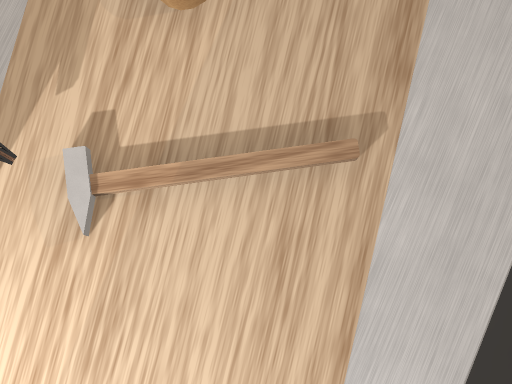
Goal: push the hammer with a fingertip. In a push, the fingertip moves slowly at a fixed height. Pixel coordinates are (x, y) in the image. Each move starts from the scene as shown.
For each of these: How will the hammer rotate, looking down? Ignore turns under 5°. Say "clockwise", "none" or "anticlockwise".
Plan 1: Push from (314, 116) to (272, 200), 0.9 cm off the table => clockwise
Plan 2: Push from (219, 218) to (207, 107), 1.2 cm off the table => anticlockwise
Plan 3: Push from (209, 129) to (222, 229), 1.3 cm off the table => clockwise
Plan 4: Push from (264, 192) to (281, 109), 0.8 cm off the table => anticlockwise
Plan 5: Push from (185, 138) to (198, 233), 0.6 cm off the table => clockwise
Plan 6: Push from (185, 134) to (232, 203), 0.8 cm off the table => clockwise
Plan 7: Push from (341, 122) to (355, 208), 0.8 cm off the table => clockwise
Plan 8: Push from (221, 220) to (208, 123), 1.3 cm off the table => anticlockwise
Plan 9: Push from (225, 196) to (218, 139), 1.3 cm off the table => anticlockwise
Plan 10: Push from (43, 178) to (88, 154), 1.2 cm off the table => clockwise
